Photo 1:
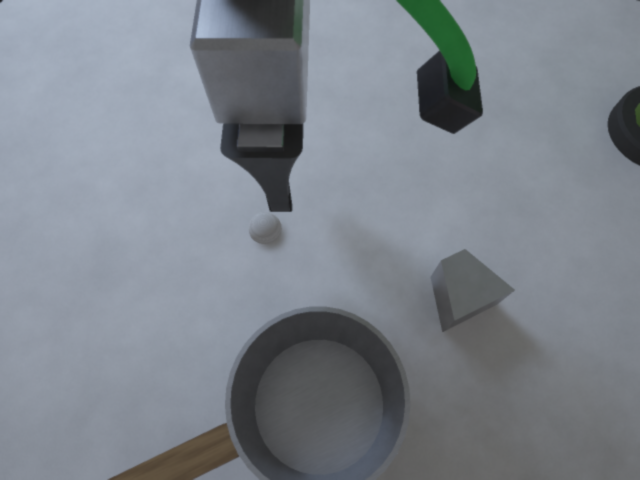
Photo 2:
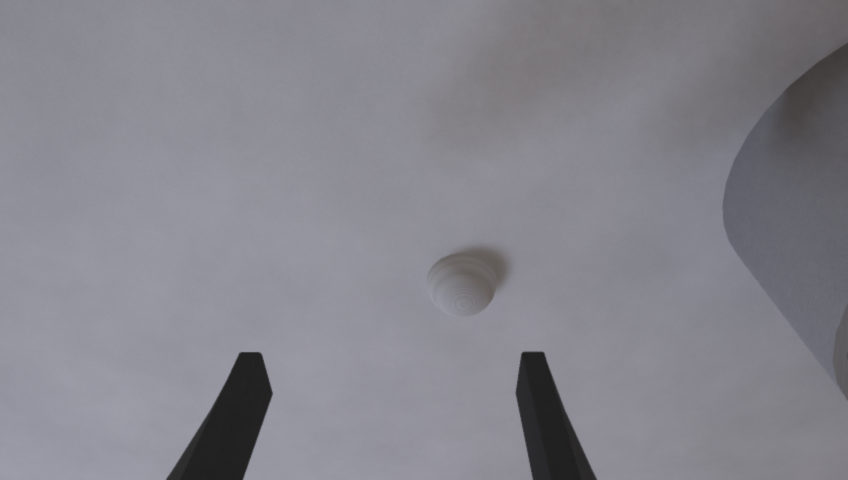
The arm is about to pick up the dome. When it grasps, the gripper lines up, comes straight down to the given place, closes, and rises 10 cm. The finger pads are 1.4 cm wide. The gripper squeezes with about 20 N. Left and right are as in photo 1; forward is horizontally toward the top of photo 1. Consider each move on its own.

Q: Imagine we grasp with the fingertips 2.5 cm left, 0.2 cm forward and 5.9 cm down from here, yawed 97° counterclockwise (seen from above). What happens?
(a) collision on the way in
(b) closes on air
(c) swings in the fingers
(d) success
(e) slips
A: b

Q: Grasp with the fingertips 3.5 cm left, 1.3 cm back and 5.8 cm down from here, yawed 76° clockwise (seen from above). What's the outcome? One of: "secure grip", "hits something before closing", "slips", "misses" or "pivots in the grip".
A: slips

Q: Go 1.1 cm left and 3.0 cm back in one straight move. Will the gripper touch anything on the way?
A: No
